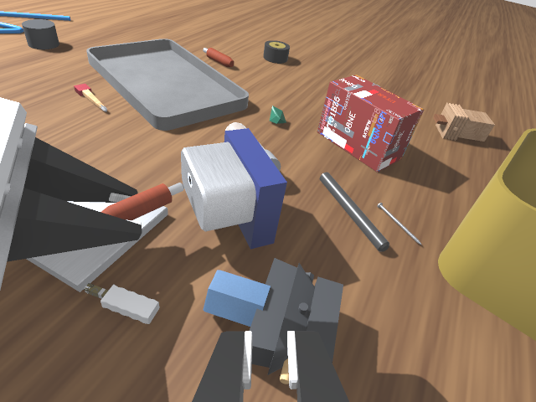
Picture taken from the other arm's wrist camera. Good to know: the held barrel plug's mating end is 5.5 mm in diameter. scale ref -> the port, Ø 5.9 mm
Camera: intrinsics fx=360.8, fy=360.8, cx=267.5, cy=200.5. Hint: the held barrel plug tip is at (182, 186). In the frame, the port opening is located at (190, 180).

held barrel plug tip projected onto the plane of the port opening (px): (189, 185)
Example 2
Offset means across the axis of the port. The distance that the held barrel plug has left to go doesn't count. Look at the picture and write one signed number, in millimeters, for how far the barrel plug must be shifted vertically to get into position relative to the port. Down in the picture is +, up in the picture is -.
-2.9 mm
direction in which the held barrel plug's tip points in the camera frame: [0.71, -0.40, 0.58]
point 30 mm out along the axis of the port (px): (137, 188)
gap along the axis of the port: 4.4 mm
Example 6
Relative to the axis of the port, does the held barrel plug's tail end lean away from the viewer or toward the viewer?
toward
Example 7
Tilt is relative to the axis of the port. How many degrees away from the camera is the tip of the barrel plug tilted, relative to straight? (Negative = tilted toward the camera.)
15°
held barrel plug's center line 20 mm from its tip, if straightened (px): (148, 191)
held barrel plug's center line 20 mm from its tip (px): (152, 199)
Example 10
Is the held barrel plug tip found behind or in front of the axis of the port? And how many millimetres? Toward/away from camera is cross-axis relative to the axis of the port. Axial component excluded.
Unclear from this view: probably between 2.0 mm behind and 15.0 mm behind. I'd look again from closer, or from another side.
